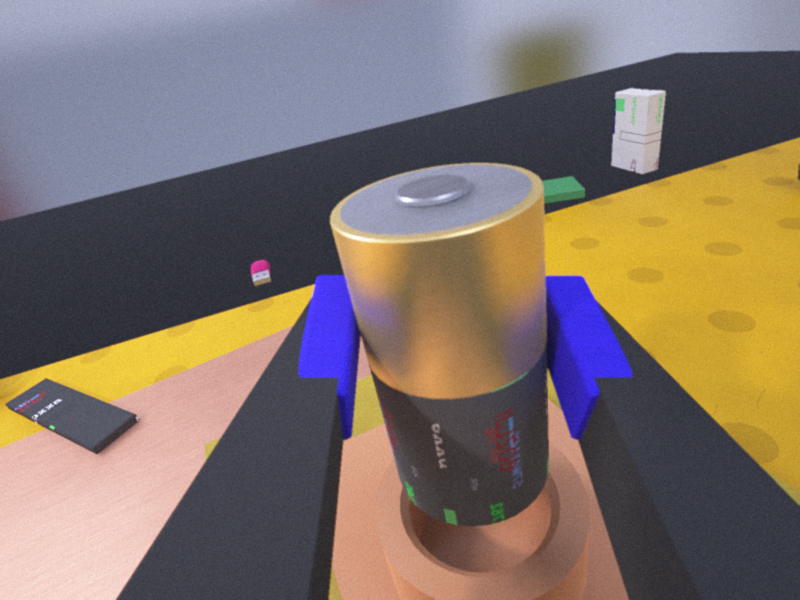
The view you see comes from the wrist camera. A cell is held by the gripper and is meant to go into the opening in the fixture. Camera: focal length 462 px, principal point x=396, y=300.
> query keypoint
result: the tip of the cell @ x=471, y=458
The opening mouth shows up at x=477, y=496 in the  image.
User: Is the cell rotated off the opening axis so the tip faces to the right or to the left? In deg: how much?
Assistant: 0.0°
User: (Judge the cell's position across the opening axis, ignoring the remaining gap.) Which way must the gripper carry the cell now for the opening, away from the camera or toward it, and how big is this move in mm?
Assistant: Away from the camera, 1.9 mm.
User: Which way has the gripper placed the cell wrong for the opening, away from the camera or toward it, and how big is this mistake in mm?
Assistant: Toward the camera, 1.9 mm.
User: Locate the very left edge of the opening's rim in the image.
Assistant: x=407, y=503
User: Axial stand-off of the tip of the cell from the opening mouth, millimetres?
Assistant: 16.1 mm
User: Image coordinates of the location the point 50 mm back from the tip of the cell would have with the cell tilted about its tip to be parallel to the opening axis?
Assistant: x=441, y=257
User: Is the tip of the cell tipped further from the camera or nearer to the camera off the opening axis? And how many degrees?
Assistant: 0.0°
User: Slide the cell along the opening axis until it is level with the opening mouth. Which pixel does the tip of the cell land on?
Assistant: x=477, y=503
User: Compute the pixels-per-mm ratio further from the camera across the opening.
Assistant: 3.6
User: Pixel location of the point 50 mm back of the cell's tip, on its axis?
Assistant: x=441, y=257
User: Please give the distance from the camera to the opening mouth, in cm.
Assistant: 12.4 cm
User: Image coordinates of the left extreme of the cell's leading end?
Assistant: x=398, y=465
